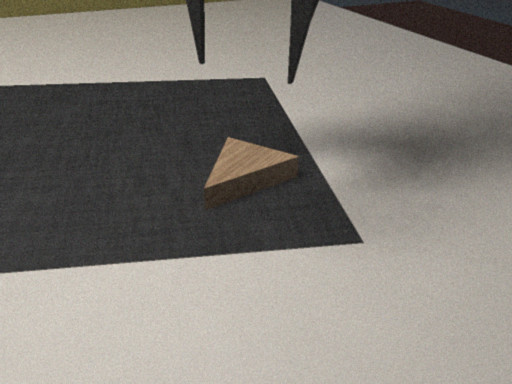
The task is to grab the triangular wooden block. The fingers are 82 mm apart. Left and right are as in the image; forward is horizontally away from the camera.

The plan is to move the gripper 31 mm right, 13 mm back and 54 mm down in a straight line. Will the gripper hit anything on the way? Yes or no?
No
